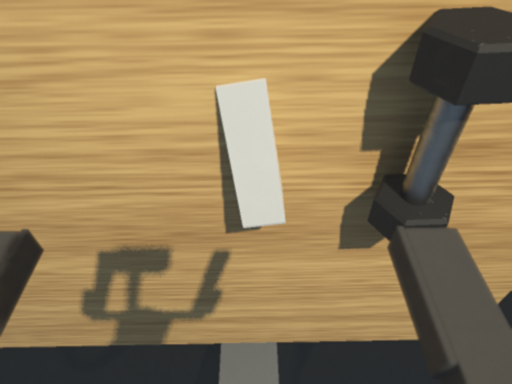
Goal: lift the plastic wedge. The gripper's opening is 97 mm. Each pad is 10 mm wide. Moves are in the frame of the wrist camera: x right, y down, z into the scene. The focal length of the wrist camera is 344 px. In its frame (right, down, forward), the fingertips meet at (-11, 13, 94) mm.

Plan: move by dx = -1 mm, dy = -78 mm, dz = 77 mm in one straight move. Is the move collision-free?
Yes

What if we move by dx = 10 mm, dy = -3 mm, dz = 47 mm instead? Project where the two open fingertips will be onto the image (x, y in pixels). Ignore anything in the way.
(135, 216) and (371, 215)

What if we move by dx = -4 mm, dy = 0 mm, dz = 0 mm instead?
(22, 239) and (376, 236)
